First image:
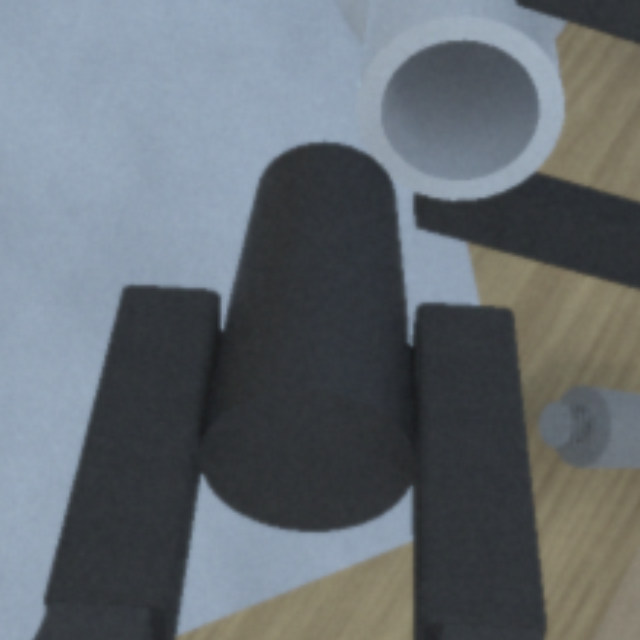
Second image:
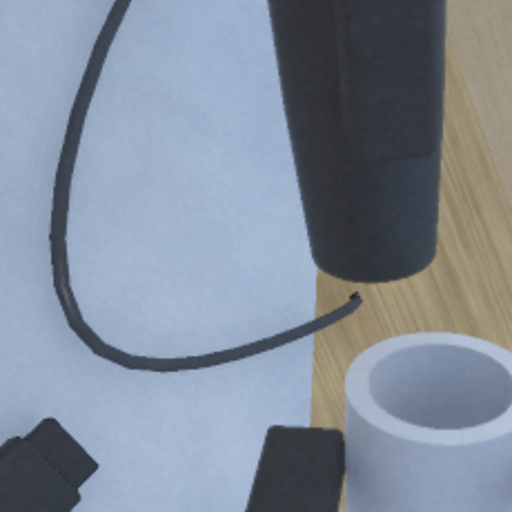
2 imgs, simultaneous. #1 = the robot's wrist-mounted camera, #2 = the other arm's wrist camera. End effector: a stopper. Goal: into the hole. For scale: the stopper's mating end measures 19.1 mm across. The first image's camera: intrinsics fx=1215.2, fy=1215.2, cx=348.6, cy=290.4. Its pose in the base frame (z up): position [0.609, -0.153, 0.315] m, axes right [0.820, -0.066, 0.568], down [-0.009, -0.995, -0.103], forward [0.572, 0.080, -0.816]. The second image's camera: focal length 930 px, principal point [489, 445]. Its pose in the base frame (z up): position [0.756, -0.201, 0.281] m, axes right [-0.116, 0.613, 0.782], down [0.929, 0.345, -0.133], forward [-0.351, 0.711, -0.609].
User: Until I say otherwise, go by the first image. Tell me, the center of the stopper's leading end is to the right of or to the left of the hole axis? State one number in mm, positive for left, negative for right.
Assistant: +15

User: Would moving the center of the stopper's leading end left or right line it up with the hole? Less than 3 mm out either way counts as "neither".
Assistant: Right

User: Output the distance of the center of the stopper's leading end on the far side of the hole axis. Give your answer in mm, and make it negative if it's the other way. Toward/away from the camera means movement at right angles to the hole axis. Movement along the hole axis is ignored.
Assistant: +6

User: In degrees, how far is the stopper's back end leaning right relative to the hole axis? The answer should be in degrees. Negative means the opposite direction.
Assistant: +2

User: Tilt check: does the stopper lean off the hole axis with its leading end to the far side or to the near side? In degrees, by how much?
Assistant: 4° to the near side
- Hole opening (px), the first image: [459, 112]
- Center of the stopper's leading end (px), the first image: [326, 200]
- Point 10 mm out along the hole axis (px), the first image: [460, 154]
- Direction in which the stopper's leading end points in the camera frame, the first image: [0.03, -0.66, 0.75]
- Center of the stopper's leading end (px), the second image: [374, 249]
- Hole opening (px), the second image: [442, 384]
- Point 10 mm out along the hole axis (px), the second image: [446, 318]
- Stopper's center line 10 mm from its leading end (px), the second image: [369, 179]
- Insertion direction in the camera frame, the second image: [-0.09, 0.78, 0.62]
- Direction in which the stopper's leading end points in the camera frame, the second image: [-0.03, 0.74, 0.67]
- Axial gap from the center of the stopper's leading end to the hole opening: 12 mm
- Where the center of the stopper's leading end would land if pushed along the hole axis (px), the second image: [373, 326]
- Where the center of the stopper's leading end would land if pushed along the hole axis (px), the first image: [333, 148]
